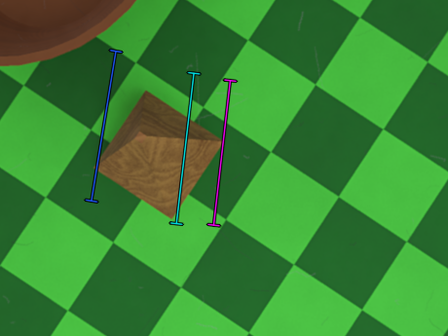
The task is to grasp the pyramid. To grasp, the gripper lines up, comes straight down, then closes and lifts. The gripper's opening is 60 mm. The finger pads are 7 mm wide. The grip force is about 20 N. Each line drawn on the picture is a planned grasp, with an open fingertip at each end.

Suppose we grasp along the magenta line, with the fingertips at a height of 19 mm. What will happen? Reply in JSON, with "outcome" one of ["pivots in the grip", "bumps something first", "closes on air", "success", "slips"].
{"outcome": "closes on air"}
